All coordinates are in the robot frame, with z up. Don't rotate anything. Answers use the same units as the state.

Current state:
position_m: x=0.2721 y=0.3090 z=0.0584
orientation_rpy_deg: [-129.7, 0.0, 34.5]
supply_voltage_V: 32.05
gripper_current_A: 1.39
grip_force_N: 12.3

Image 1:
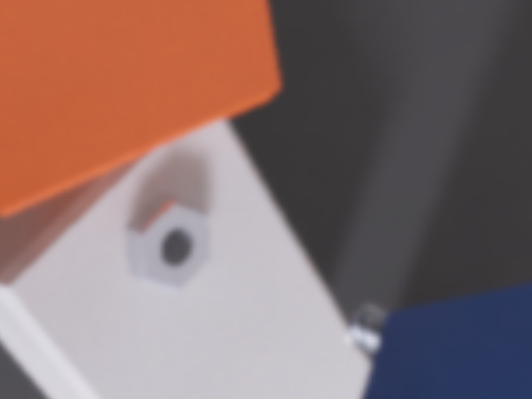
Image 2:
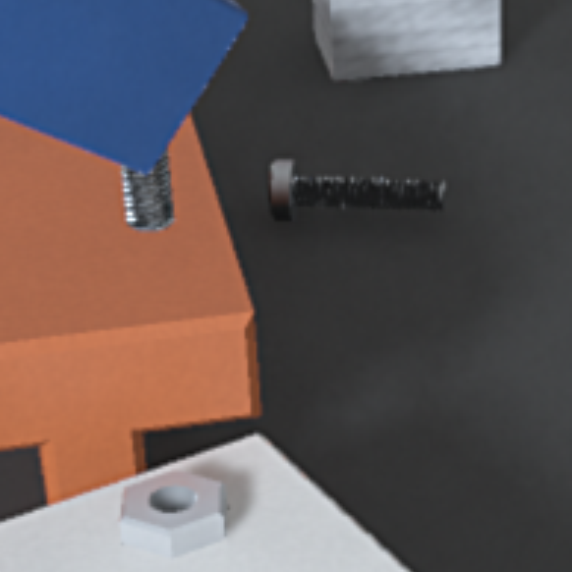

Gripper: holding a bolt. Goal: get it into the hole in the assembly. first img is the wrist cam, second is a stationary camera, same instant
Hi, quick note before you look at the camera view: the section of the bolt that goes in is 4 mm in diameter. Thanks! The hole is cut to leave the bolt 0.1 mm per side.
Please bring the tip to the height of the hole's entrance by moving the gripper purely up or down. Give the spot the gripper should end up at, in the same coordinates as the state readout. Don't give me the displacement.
x=0.2721 y=0.3090 z=0.0315
